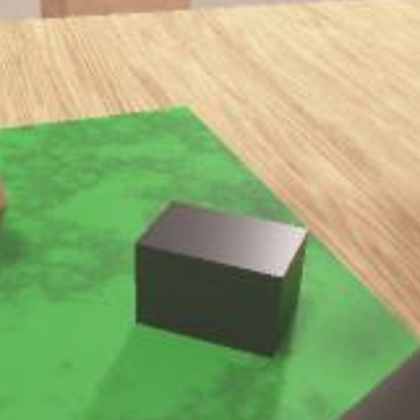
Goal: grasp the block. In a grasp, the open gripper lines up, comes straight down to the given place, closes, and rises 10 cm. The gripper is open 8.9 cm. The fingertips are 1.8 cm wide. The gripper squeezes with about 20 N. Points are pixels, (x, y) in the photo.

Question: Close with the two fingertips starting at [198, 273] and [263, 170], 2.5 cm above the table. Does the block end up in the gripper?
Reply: No.
